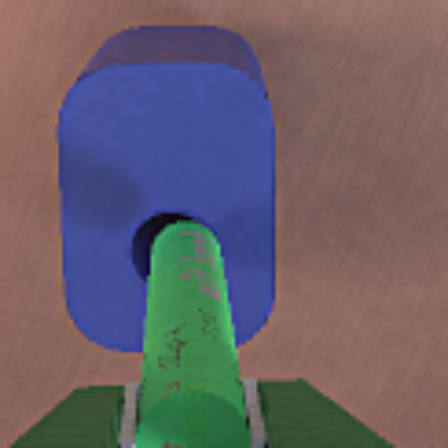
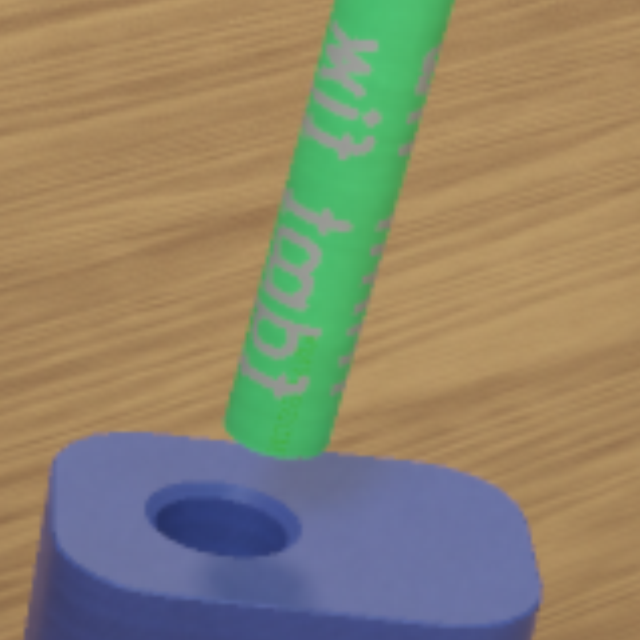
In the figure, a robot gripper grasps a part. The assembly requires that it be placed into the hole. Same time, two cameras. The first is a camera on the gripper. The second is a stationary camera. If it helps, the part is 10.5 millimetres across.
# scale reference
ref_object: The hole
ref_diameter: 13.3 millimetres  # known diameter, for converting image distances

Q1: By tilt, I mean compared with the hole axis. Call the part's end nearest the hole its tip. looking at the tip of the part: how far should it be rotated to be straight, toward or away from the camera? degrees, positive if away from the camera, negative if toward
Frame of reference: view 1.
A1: -4°
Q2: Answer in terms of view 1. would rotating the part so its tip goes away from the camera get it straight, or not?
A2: no
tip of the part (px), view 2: (276, 431)
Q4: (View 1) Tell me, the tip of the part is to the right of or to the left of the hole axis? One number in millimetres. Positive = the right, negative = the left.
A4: +2.3
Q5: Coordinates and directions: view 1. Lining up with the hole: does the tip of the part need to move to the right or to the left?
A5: left
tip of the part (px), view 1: (186, 255)
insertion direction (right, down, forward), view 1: [0.01, -0.06, 1.00]
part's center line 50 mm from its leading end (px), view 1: (189, 350)
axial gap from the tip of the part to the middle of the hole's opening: 11.6 mm
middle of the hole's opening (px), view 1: (171, 253)
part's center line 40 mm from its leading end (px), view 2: (379, 54)
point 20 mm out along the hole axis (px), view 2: (257, 338)
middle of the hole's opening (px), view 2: (223, 518)
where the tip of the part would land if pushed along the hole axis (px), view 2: (255, 534)
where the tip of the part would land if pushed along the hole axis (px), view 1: (187, 235)
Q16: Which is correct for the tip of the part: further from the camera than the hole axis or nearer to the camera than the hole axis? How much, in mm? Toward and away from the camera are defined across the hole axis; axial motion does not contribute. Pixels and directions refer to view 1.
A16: nearer, 3.4 mm
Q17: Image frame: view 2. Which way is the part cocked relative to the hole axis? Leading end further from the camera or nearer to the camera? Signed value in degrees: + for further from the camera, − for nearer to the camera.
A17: +1
